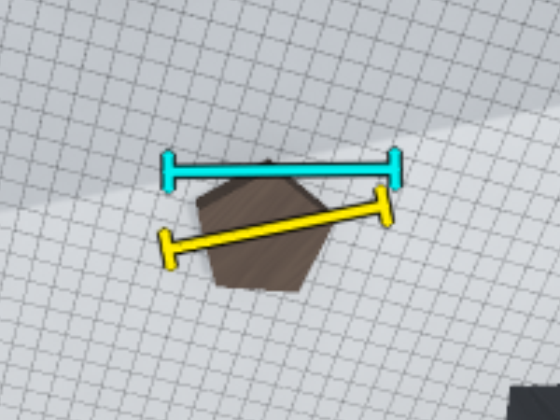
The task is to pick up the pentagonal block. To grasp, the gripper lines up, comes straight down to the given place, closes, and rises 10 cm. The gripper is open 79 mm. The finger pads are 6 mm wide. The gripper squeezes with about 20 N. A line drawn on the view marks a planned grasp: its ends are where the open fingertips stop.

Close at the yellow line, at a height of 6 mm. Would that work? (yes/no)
yes
